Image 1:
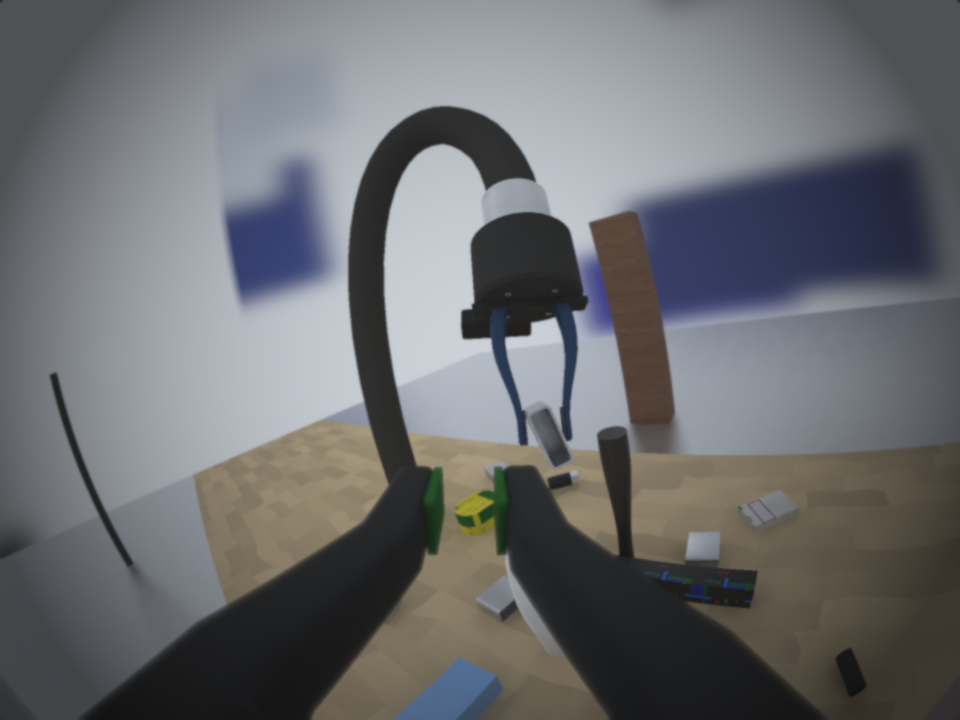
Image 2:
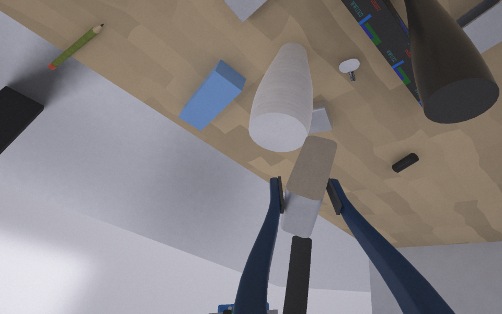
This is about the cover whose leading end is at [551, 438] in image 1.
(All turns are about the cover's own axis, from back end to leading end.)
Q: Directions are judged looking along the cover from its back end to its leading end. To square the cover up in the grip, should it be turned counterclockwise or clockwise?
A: Counterclockwise
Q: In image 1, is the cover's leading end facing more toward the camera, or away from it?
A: Toward
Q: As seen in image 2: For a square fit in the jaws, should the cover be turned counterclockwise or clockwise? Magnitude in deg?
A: Counterclockwise, 21°
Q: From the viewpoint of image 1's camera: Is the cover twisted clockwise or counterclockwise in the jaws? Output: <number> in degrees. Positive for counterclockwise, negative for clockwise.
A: 21
